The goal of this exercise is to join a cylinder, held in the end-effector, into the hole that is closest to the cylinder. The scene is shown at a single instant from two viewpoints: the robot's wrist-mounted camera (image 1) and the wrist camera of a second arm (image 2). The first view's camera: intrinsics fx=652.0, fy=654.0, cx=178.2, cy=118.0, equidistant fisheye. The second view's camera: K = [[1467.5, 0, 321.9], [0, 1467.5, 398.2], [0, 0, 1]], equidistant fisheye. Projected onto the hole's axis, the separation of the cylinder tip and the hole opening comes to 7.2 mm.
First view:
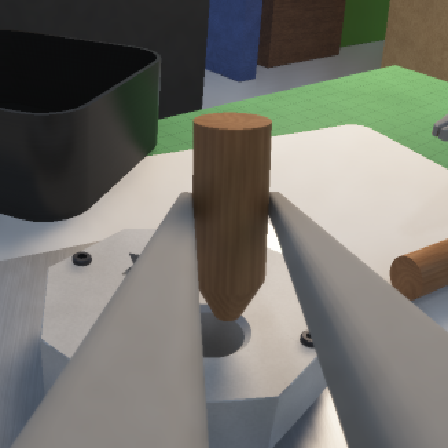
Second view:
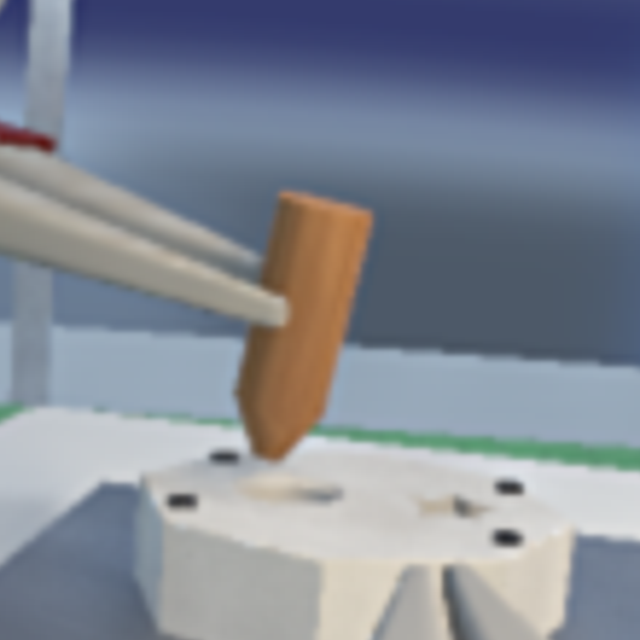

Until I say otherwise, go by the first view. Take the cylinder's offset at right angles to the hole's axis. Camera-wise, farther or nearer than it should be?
Nearer

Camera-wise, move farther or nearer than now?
Farther

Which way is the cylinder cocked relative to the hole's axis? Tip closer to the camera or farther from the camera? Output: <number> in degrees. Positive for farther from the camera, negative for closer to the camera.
-8

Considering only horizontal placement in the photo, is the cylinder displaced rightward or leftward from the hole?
It's displaced rightward.

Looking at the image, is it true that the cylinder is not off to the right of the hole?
No
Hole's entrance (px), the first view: (208, 329)
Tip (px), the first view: (227, 315)
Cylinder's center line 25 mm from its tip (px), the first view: (230, 229)
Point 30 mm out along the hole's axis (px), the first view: (217, 237)
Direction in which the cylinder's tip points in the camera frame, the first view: [0.00, 0.98, 0.21]
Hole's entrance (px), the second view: (287, 489)
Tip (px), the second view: (267, 456)
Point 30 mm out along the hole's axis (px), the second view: (297, 347)
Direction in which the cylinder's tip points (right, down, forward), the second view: [-0.23, 0.95, 0.22]
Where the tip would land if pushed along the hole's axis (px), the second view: (264, 489)
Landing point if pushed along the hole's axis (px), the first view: (225, 335)
